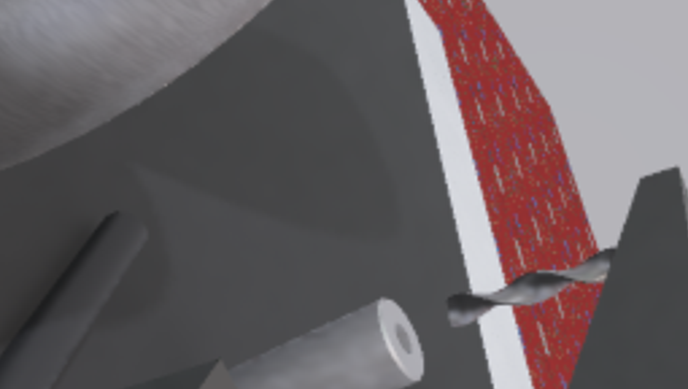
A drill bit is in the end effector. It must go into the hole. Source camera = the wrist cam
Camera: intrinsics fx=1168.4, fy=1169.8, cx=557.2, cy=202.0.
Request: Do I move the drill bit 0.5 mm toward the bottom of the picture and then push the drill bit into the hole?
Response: No. Tilt the drill bit's back end 7° toward the top of the picture and 4° to the far side, pivoting on its leading end. Then make that move, and push it straight in.
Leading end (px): [450, 312]
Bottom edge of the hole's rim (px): [410, 353]
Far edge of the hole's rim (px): [408, 336]
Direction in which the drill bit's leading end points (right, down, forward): [-0.93, 0.29, 0.22]
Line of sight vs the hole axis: 72°
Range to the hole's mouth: 15.5 cm
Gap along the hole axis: 7.2 mm
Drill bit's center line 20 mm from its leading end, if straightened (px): [589, 249]
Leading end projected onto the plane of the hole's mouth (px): [402, 334]
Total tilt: 8°
